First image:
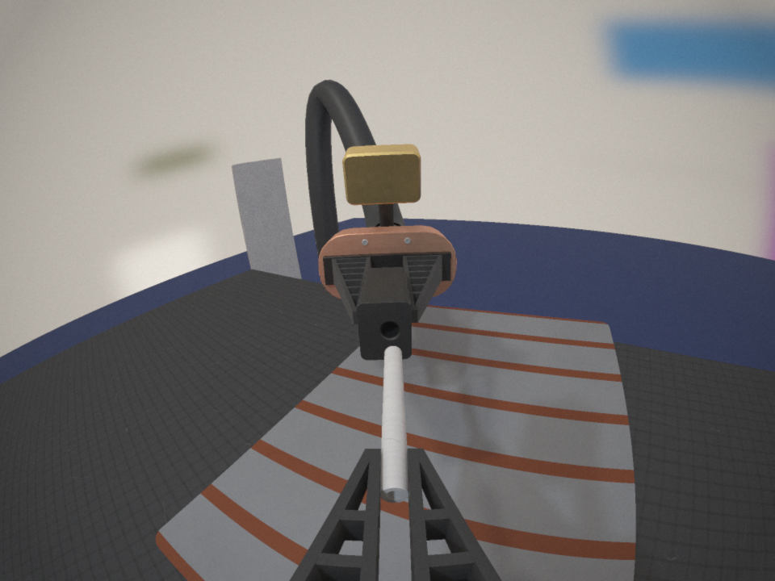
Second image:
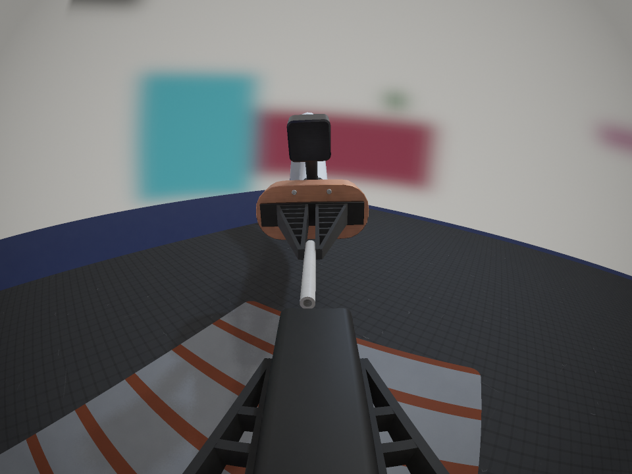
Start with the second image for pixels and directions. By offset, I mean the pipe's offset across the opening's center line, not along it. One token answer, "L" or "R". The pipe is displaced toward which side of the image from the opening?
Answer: L
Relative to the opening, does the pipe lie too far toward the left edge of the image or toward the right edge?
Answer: It lies too far toward the left edge.
